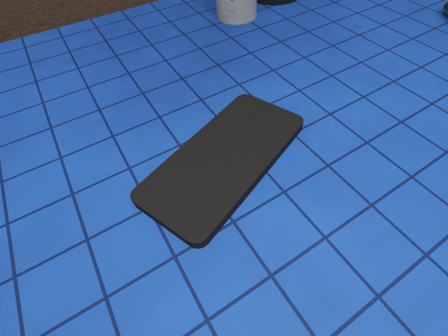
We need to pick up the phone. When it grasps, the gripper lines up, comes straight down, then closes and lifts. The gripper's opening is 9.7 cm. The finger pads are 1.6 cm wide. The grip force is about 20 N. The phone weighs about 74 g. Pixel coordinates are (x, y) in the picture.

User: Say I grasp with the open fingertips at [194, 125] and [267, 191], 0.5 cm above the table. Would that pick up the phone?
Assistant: No.
